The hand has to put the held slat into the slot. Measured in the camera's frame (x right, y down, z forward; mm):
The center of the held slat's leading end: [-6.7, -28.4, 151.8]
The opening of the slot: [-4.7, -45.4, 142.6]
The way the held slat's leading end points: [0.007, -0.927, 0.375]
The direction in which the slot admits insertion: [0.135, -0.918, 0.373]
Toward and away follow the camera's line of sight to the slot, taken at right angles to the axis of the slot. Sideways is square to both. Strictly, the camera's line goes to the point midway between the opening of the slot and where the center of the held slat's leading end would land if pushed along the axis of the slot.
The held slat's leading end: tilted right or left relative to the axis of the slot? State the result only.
left
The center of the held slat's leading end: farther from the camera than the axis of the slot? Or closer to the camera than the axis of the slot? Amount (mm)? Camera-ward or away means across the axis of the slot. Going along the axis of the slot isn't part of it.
farther, 15 mm
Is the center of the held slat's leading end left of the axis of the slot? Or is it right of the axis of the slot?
right
